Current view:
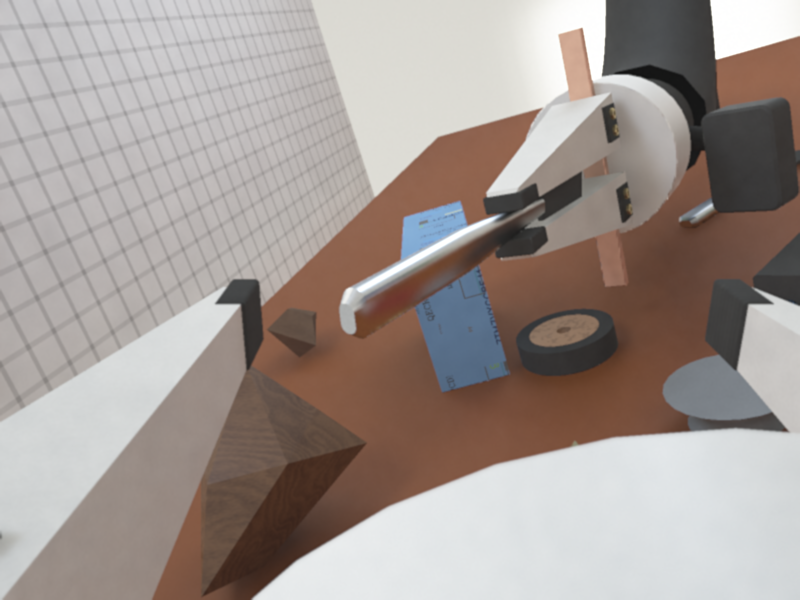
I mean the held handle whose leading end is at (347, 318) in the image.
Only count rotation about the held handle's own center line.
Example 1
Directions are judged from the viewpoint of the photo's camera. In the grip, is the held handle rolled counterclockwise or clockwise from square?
clockwise
